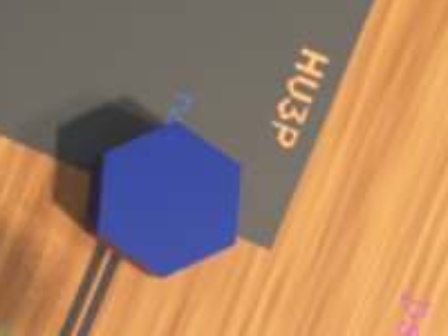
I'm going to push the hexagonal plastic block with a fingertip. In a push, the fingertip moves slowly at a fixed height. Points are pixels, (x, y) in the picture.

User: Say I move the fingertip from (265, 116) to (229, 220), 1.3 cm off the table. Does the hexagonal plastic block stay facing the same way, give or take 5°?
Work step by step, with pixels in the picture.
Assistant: In the picture, it goes mostly down.
The center of mass is at (161, 200). Projected to the push's height, it's at (165, 199).
The push's line passes right of the center of mass.
Pushing down, right of the center of mass, turns it clockwise.
Answer: No
